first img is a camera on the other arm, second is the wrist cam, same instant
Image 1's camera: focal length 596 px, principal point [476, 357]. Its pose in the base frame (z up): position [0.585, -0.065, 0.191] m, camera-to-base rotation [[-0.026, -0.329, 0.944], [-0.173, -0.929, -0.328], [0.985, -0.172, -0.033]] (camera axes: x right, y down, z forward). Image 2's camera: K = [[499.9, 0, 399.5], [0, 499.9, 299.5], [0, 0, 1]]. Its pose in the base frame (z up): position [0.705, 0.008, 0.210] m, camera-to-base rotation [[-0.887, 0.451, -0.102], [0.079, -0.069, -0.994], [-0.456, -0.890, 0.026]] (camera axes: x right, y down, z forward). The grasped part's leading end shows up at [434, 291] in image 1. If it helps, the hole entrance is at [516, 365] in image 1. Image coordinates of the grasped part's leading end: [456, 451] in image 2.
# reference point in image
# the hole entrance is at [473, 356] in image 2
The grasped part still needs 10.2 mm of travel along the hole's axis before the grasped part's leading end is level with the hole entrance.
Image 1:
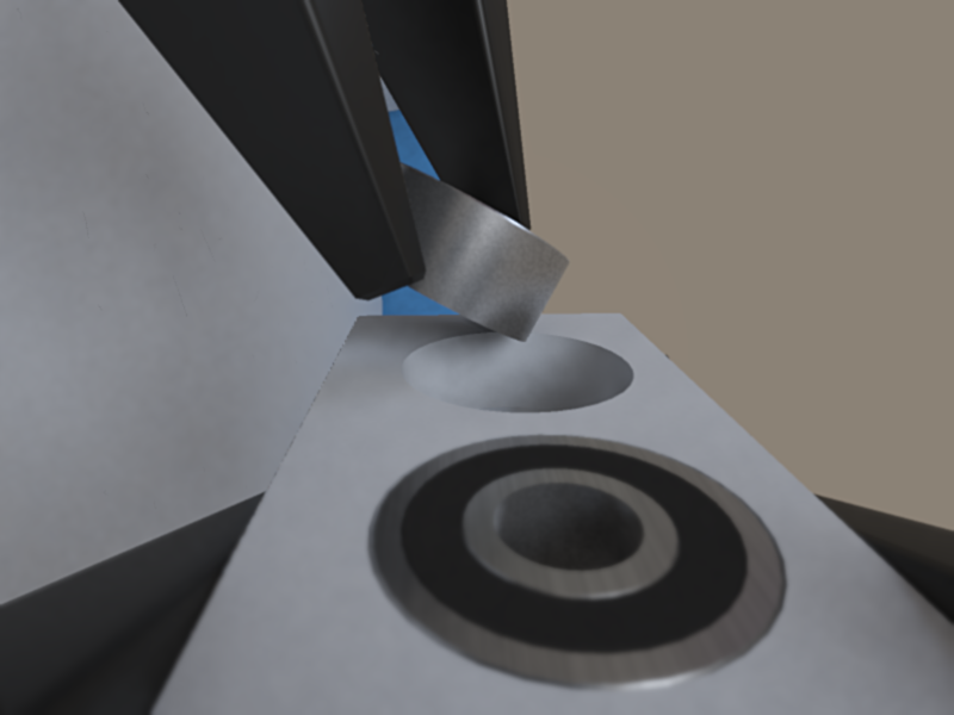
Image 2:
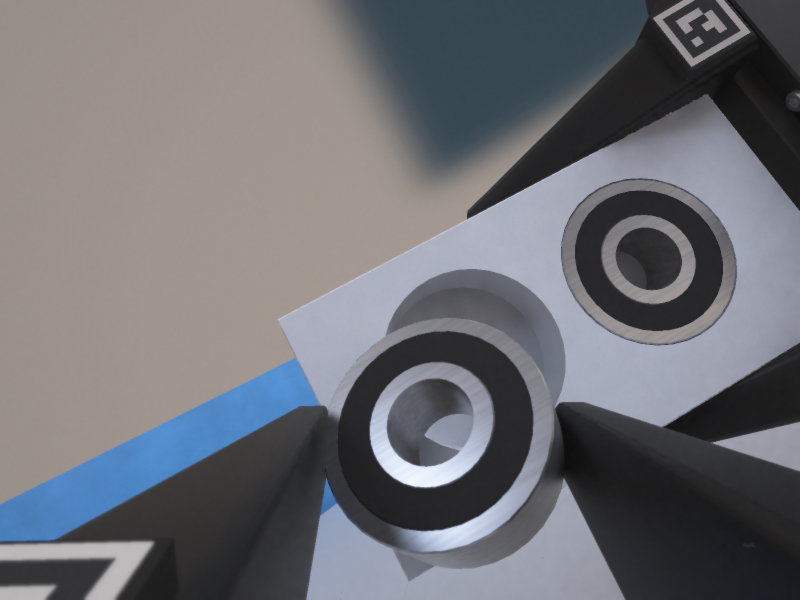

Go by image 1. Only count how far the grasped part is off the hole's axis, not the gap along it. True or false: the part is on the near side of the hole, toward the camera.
False
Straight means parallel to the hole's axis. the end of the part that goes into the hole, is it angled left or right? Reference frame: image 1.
left
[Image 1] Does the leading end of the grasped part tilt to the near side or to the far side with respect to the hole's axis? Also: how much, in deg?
11 deg to the near side
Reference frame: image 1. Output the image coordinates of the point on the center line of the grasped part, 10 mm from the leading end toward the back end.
[458, 245]
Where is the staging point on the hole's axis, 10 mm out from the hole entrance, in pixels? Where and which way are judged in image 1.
[517, 310]
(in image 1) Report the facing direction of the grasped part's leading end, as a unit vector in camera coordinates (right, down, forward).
[-0.47, 0.87, 0.13]
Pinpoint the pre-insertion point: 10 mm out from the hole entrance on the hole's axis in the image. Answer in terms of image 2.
[480, 350]
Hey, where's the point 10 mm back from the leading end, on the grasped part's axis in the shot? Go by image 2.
[441, 434]
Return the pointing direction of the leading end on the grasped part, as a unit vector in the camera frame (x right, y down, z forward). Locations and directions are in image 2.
[0.36, 0.54, 0.76]
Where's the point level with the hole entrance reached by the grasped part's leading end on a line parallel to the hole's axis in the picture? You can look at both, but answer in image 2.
[451, 448]
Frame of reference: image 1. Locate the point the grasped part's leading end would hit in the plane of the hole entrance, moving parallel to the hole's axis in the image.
[435, 341]
